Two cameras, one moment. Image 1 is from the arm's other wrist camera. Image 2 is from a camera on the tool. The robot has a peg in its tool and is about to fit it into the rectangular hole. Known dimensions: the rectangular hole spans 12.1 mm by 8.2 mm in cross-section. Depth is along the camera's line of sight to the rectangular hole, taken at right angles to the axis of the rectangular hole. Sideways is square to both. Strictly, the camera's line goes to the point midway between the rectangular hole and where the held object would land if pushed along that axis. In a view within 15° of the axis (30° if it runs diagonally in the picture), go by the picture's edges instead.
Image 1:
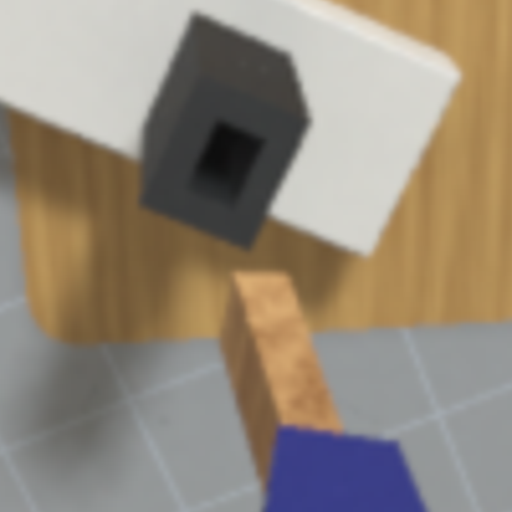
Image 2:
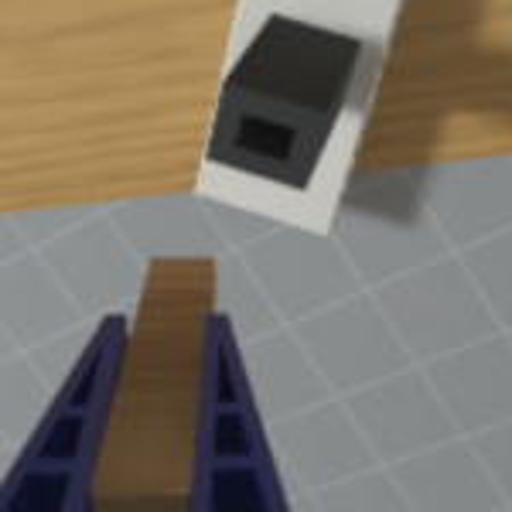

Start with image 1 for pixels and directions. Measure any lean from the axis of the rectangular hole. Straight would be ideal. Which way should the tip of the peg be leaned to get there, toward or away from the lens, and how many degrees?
Away from the lens, 17°

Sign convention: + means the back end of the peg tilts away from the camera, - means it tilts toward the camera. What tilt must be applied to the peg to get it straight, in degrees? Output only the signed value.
-17

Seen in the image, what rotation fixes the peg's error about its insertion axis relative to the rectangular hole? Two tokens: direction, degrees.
clockwise 16

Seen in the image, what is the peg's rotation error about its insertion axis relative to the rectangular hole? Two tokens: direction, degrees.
anticlockwise 16

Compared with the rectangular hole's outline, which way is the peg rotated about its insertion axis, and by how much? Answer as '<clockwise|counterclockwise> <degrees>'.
counterclockwise 16

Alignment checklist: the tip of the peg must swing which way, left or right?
right
